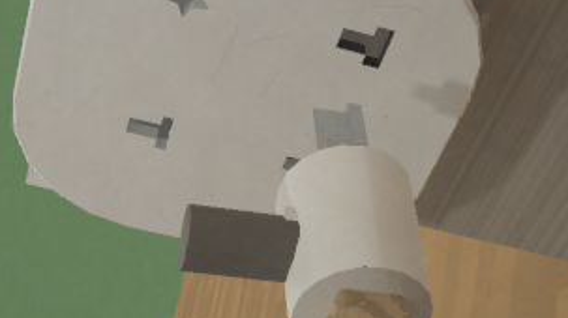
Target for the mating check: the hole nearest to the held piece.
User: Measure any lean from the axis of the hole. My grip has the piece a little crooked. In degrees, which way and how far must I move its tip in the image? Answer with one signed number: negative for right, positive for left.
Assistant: -6°
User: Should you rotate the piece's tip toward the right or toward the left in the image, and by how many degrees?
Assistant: Toward the right, 6°
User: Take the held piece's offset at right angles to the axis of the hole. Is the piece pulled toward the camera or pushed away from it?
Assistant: pushed
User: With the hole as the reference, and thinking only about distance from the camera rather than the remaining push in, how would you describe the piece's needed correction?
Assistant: Closer to the camera
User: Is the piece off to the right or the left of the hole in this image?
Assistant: The left
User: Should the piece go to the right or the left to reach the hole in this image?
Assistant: The right
